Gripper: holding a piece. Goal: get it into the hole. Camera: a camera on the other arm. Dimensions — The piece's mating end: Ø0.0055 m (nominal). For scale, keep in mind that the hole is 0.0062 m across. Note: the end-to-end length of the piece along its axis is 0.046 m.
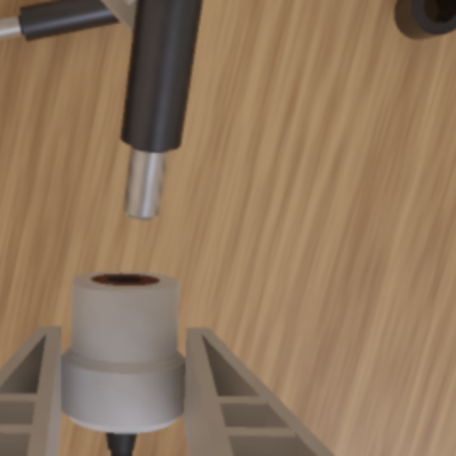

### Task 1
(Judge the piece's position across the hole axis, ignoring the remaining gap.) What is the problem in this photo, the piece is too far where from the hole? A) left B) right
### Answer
B
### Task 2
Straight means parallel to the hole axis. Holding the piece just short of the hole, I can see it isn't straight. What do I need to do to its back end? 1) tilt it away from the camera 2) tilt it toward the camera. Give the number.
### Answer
1
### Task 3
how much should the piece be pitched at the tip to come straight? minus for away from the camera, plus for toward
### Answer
+15°
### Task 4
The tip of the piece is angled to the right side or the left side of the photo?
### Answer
It is angled to the left side.
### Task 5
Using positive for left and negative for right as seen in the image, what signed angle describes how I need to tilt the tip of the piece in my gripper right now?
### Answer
-6°
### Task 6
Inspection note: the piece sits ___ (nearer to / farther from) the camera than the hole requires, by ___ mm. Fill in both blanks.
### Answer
Nearer to, 21.2 mm
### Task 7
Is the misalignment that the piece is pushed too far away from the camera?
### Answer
No
